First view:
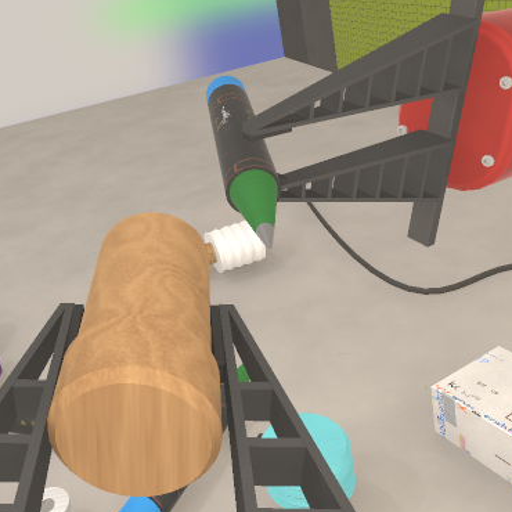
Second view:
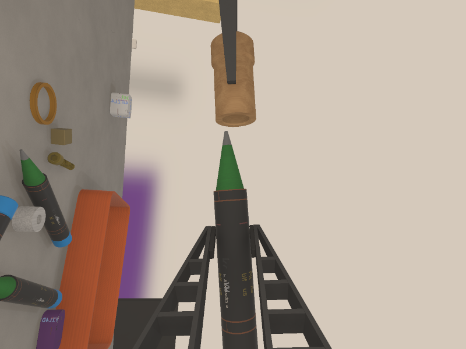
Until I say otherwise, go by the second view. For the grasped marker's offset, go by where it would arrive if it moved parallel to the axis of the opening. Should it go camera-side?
No.

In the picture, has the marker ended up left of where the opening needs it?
Yes

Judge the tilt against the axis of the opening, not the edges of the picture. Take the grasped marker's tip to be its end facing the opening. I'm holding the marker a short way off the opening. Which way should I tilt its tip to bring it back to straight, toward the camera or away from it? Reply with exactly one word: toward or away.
away

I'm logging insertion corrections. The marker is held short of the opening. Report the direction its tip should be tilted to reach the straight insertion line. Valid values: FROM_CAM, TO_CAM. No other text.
FROM_CAM
